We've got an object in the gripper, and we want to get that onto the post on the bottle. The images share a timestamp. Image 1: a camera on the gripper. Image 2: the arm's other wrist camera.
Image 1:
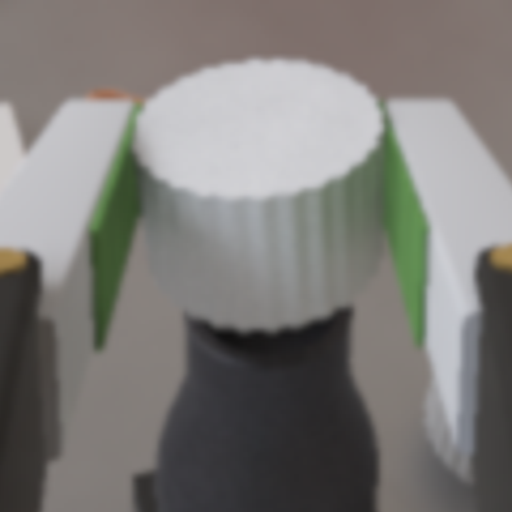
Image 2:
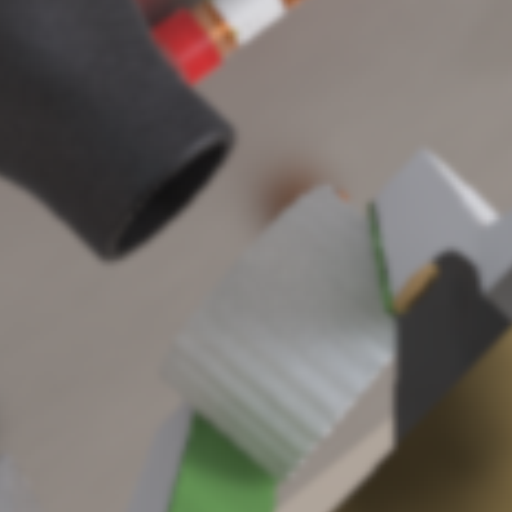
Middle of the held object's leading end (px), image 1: (267, 247)
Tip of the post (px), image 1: (268, 305)
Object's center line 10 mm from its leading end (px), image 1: (262, 184)
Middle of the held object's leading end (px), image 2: (245, 280)
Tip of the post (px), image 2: (172, 198)
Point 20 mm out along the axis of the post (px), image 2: (287, 310)
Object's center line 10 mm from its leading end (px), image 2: (308, 335)
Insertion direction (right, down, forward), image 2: [-0.72, -0.69, 0.06]
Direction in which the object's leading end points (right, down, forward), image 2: [-0.76, -0.64, 0.07]
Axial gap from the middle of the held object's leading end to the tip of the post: 14.4 mm
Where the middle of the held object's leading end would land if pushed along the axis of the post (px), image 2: (159, 197)
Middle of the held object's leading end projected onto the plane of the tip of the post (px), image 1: (266, 332)
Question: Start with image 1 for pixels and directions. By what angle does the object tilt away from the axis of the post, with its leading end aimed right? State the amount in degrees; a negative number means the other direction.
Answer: 3.8
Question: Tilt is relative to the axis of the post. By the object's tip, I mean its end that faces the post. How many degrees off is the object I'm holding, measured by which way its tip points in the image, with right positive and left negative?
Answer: 3.8°
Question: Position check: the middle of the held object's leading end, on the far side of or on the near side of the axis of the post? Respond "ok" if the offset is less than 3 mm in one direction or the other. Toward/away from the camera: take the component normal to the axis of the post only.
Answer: Near side
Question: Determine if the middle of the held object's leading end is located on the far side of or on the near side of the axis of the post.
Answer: Near side
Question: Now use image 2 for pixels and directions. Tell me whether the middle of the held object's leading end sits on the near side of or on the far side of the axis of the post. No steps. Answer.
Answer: Near side
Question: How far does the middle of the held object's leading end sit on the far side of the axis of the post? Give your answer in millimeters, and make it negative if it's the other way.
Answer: -5.1
